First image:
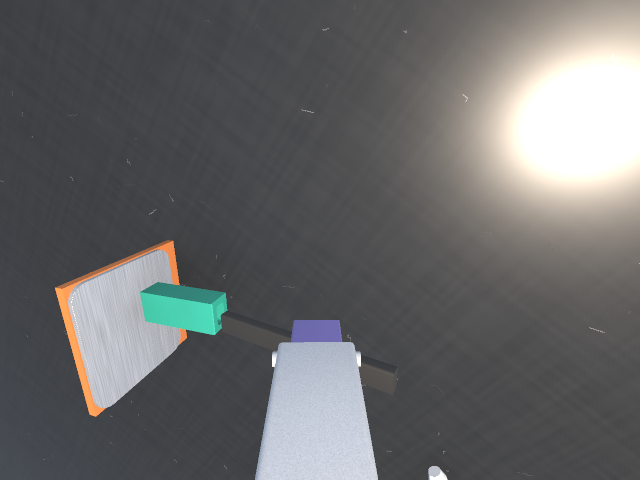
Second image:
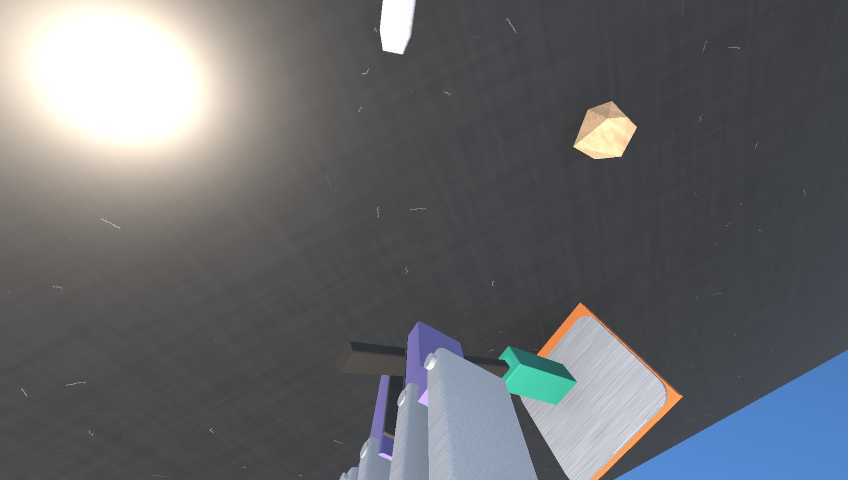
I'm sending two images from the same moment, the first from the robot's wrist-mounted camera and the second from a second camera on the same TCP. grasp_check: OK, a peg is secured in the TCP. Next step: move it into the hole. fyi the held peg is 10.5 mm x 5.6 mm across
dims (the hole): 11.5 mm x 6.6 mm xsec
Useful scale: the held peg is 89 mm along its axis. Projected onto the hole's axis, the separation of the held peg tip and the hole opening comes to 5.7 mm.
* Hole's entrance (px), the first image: [220, 313]
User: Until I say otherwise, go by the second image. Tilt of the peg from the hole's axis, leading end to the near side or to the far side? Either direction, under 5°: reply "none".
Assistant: Far side
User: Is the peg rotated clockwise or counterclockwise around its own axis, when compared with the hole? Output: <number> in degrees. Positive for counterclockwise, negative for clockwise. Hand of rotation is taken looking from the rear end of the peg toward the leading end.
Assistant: 0
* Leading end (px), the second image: [501, 370]
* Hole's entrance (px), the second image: [503, 367]
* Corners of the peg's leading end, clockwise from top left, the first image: [220, 314], [228, 309], [229, 327], [222, 332]
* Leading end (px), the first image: [225, 321]
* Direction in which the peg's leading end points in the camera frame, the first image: [-0.88, -0.15, 0.45]
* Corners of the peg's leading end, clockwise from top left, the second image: [503, 358], [510, 367], [498, 382], [491, 373]
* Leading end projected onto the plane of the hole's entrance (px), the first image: [215, 319]
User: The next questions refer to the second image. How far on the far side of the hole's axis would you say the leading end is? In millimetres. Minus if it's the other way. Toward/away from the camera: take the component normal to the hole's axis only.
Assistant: -4.4
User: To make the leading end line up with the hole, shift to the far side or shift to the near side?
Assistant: Far side
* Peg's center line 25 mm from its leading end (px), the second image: [467, 367]
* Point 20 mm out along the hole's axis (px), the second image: [475, 358]
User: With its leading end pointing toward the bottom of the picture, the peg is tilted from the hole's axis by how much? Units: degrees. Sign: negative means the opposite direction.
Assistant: -7
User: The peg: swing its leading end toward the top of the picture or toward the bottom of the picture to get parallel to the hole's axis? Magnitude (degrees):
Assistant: Down, 7°
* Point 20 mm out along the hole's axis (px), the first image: [254, 319]
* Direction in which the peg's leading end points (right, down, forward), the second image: [0.74, 0.28, 0.61]
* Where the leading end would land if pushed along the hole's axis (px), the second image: [509, 373]
